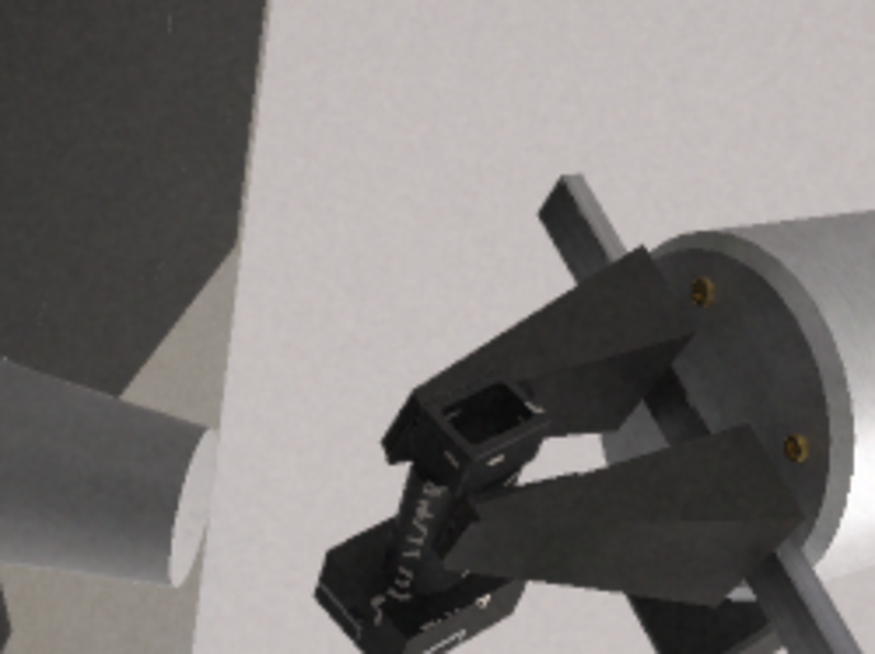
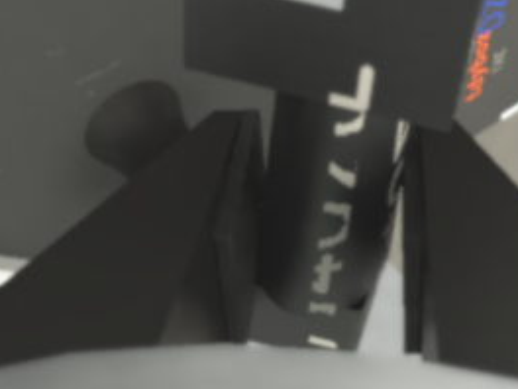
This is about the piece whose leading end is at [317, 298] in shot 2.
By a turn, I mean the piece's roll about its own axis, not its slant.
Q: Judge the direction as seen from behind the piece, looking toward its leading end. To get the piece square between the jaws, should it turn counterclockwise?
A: yes

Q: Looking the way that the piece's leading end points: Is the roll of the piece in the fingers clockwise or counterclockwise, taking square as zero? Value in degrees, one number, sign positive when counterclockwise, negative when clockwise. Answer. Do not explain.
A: -12

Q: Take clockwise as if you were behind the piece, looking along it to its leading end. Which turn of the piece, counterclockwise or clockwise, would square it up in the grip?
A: counterclockwise

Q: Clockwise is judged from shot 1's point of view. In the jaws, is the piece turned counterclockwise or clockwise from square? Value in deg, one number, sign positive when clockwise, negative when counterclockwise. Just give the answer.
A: -12
